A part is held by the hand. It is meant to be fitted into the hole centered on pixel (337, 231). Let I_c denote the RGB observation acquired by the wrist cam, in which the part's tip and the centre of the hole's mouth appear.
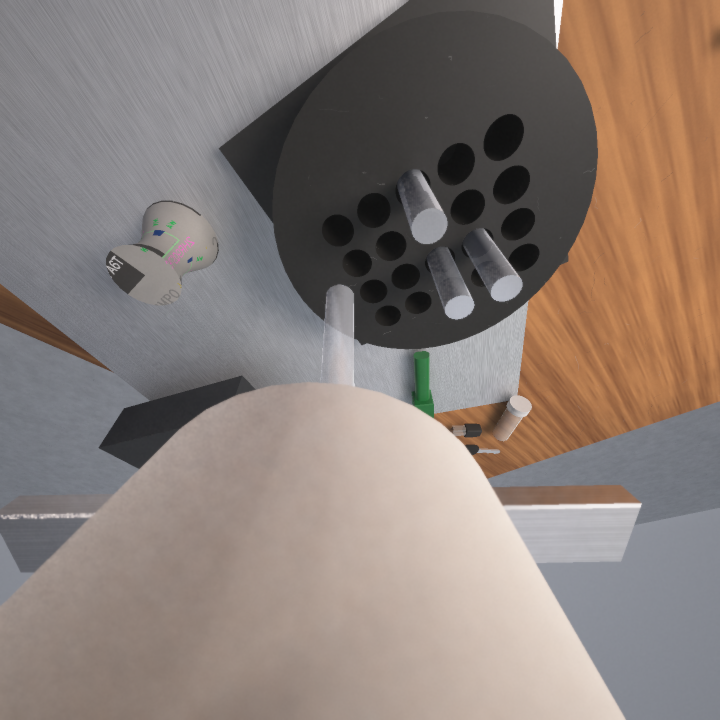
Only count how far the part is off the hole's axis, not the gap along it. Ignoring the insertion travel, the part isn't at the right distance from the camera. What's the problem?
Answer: It's too far from the camera.

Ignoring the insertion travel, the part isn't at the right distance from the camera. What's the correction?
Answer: Bring it closer to the camera.

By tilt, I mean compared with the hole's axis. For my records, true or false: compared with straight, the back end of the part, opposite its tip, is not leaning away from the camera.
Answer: False

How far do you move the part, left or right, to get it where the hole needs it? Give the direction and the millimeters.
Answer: 3.2 mm left
